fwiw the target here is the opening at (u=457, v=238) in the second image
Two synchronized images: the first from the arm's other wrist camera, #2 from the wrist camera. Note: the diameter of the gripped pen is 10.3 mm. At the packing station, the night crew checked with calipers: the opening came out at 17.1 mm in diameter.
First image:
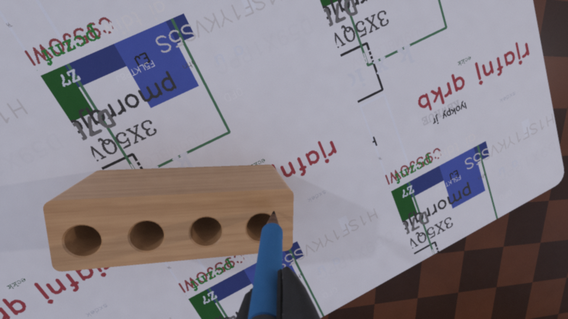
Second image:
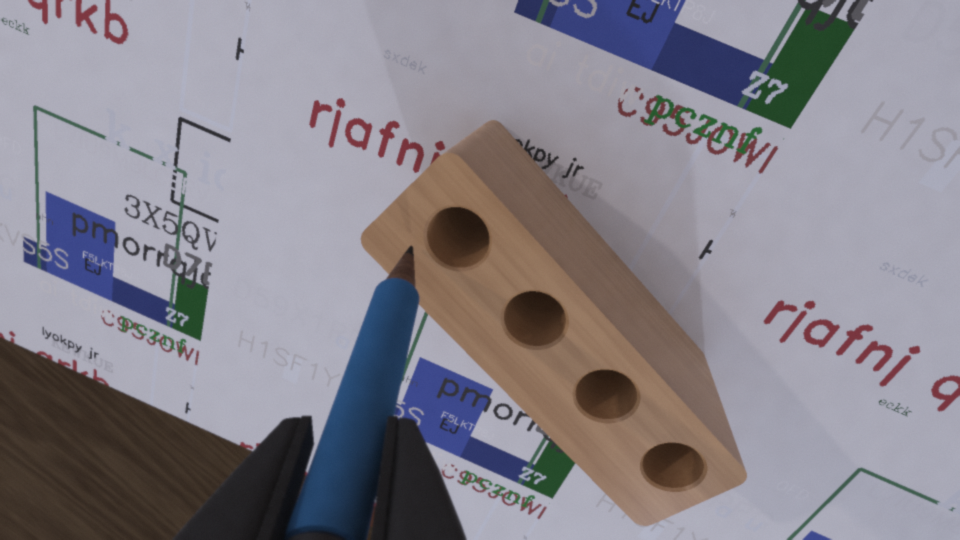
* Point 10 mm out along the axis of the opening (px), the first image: [264, 235]
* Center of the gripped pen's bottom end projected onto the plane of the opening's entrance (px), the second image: [414, 244]
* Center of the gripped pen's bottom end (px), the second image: [411, 247]
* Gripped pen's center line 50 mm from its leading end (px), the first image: [269, 263]
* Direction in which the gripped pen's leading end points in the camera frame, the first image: [0.00, -0.25, 0.97]
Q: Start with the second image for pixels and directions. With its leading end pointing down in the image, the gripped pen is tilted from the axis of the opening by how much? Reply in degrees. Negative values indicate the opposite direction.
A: -7
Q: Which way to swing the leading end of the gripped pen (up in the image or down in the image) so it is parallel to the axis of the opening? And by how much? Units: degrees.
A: Down, 7 deg
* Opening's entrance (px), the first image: [261, 228]
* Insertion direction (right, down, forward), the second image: [0.20, -0.39, 0.90]
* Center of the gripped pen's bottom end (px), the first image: [273, 211]
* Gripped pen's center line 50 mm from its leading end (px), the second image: [373, 375]
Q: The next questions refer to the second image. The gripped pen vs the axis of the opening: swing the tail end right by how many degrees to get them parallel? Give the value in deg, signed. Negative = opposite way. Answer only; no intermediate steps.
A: -10
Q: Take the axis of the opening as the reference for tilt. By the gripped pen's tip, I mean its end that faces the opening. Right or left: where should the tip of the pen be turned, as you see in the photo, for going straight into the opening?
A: right
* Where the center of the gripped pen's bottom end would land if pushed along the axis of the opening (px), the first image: [273, 210]
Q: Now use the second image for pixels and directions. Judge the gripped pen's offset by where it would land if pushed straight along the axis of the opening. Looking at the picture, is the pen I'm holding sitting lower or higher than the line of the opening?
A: lower
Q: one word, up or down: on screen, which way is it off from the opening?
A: down
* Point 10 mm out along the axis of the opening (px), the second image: [447, 252]
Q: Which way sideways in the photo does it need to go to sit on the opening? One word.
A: right
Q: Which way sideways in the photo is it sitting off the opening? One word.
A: left
